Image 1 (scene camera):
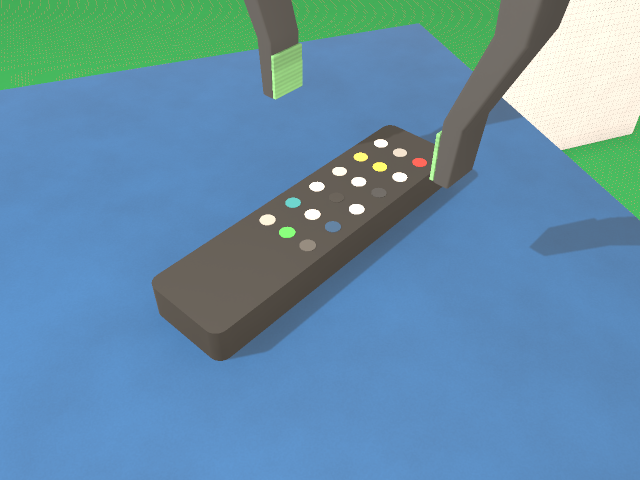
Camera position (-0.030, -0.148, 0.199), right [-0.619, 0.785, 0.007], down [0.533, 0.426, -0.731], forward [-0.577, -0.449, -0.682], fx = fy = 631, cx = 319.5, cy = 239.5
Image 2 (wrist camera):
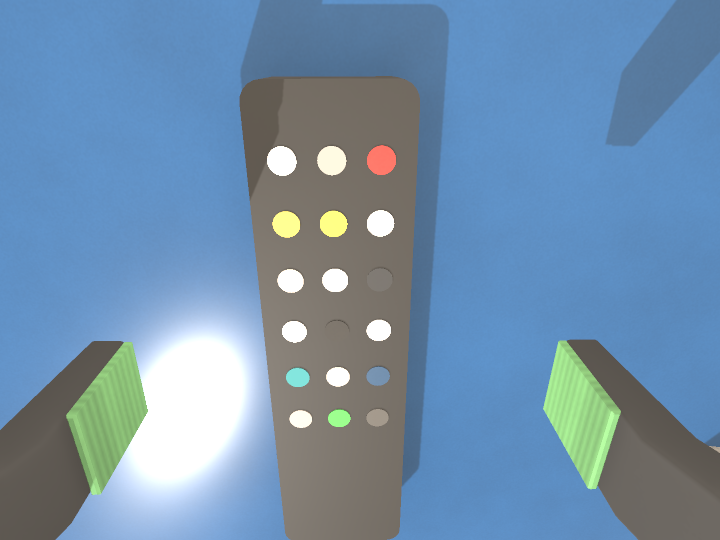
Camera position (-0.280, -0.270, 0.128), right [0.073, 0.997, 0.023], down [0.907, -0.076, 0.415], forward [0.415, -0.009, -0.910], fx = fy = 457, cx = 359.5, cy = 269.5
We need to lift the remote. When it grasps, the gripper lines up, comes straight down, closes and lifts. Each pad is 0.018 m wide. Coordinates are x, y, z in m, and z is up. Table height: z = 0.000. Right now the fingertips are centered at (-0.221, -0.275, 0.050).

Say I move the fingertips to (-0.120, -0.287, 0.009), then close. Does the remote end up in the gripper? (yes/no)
yes

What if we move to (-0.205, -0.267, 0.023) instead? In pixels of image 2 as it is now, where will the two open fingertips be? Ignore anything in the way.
(228, 356) and (534, 355)

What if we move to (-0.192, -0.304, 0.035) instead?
(89, 435) and (410, 432)

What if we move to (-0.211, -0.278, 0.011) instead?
(194, 318) and (482, 318)

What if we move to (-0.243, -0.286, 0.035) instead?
(94, 253) and (482, 253)

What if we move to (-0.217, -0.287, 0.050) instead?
(93, 396) and (495, 393)

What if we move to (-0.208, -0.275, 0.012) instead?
(207, 328) and (493, 327)

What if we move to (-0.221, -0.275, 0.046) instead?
(150, 364) and (541, 362)

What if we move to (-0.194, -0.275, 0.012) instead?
(217, 369) and (491, 367)
